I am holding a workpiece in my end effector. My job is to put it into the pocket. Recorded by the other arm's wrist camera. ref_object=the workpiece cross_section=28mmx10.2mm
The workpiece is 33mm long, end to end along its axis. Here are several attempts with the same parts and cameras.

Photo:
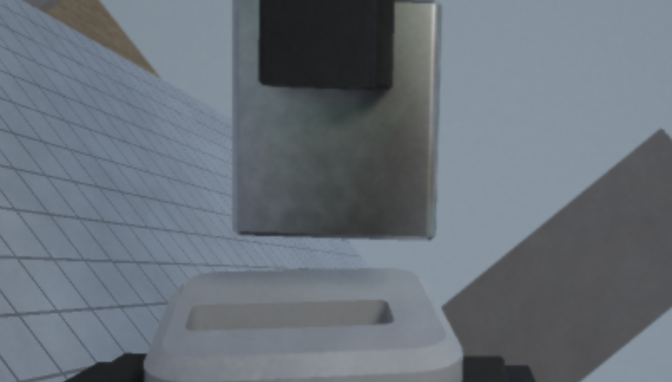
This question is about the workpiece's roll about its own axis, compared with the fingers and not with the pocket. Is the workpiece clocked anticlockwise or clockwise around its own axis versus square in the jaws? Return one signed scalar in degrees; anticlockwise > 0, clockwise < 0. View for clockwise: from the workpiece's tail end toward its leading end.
+3
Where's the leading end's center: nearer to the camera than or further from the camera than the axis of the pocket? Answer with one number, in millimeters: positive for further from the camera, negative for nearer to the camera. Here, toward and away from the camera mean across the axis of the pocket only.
0
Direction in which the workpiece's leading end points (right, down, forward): [-0.03, 0.99, 0.13]

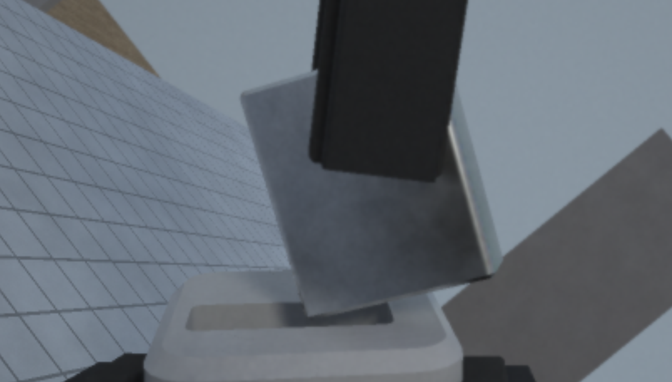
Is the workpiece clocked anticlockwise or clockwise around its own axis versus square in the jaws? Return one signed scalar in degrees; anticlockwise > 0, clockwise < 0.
-19
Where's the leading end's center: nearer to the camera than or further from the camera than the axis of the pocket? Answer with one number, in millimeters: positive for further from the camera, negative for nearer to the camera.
-4
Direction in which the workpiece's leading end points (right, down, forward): [0.26, 0.96, 0.13]

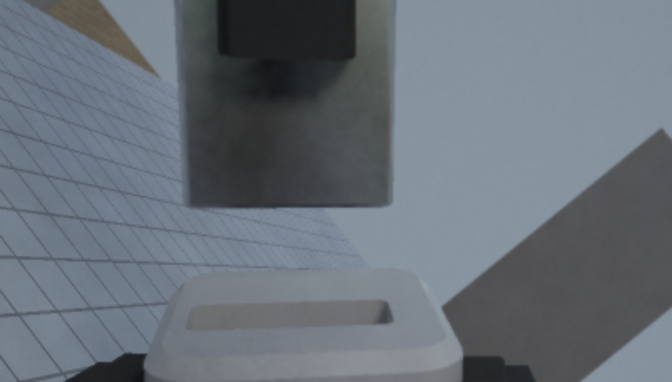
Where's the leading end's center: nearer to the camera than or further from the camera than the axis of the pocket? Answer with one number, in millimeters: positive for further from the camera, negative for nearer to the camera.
0
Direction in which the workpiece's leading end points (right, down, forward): [-0.04, 0.97, 0.24]

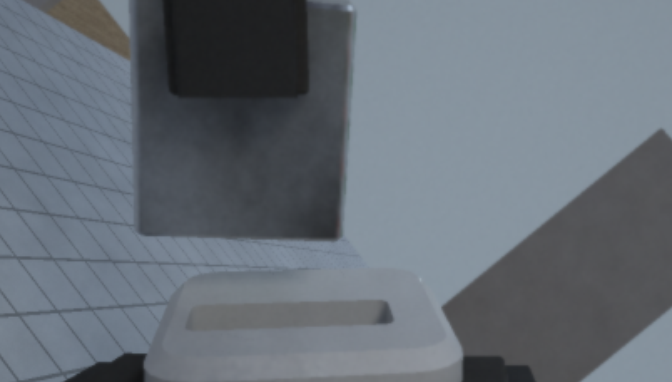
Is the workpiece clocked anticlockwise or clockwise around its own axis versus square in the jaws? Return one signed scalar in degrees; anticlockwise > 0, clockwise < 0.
0
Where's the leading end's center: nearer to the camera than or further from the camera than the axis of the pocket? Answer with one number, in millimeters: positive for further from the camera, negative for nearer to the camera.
+3
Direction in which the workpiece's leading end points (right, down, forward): [-0.11, 0.94, 0.33]

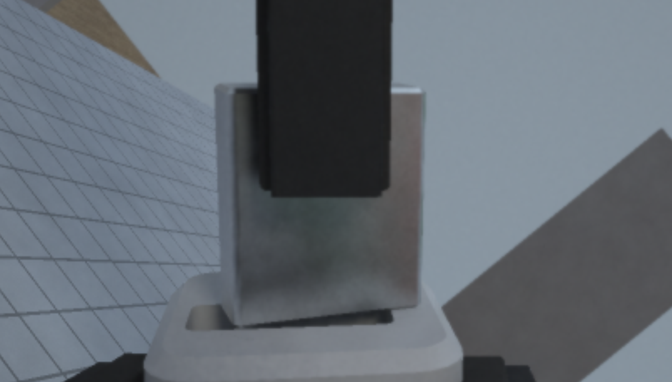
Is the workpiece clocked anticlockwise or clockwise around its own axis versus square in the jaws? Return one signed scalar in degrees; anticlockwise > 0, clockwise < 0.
+14
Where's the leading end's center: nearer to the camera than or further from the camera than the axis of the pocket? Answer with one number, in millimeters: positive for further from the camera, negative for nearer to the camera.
+2
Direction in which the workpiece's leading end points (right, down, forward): [-0.04, 0.97, 0.24]
